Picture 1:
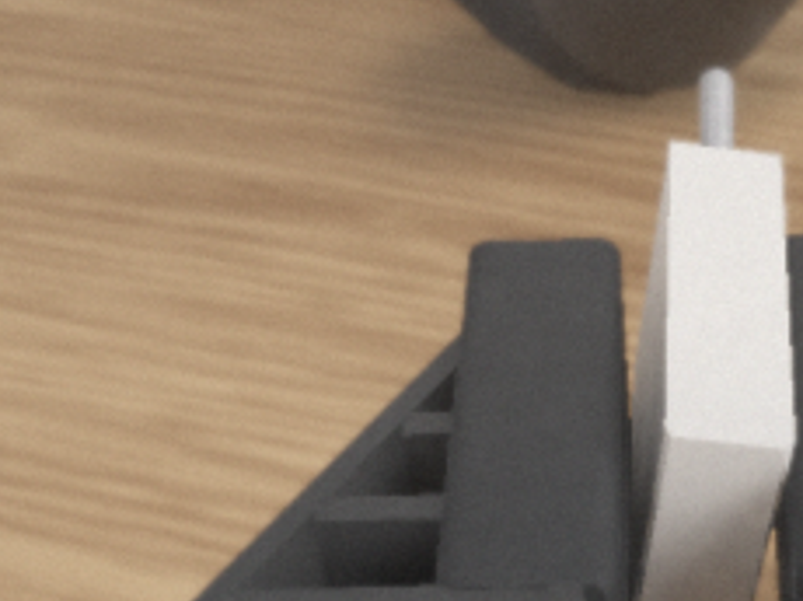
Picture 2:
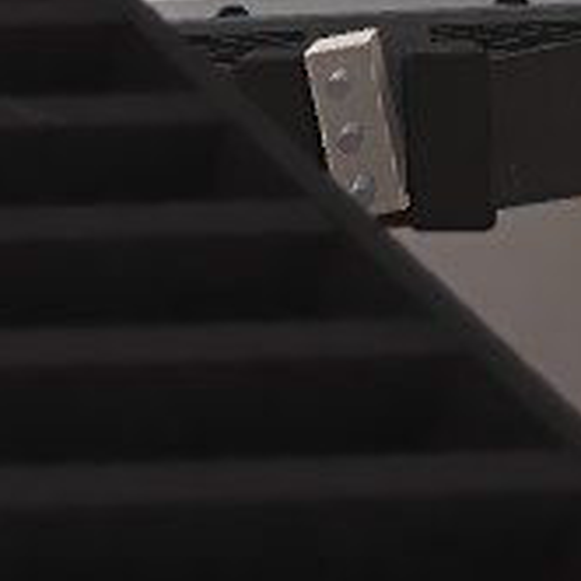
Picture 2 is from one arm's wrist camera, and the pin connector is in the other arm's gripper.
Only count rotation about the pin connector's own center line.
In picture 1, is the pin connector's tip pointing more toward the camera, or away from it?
Away

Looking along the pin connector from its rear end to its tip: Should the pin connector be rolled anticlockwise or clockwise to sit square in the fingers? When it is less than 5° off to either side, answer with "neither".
Anticlockwise

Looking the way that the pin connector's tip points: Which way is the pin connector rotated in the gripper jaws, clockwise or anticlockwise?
Clockwise

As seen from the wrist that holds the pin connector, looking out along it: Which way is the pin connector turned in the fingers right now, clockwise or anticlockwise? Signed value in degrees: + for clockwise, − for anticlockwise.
9.6
